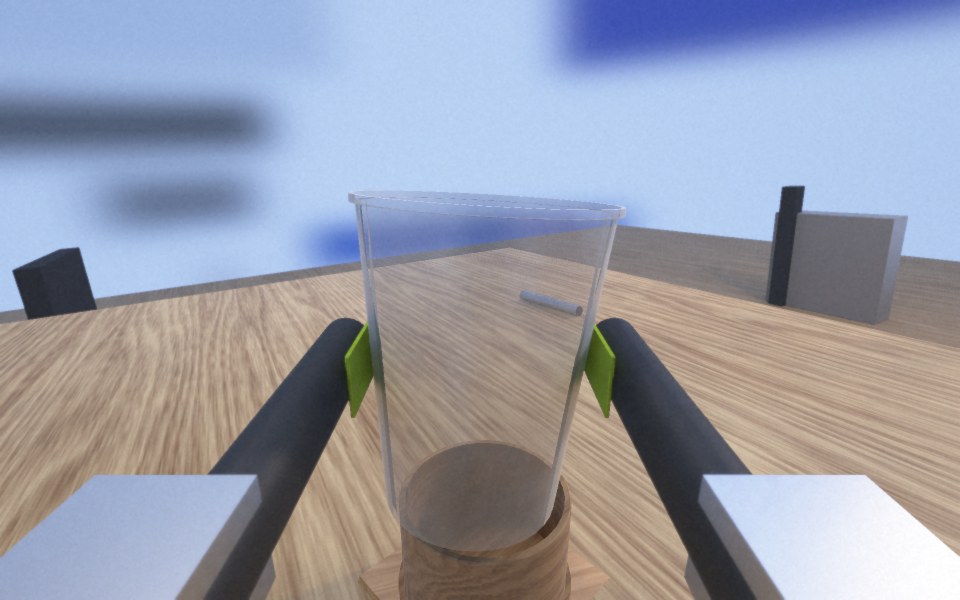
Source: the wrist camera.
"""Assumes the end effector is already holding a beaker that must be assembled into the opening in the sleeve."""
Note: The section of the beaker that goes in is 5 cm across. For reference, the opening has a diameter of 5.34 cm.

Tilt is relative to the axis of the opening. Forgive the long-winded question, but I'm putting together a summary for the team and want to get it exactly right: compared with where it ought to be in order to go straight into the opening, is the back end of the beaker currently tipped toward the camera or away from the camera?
Away
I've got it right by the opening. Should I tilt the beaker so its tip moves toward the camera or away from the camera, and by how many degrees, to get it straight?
Tip away from the camera, 4°
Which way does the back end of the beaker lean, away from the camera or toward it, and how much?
Away from the camera, 4 degrees.
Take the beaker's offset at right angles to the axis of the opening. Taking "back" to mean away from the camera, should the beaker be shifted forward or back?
back
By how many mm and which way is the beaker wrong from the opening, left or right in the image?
4.6 mm left
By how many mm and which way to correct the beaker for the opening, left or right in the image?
4.6 mm right
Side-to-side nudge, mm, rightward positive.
4.6 mm
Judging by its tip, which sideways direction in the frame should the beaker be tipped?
Right
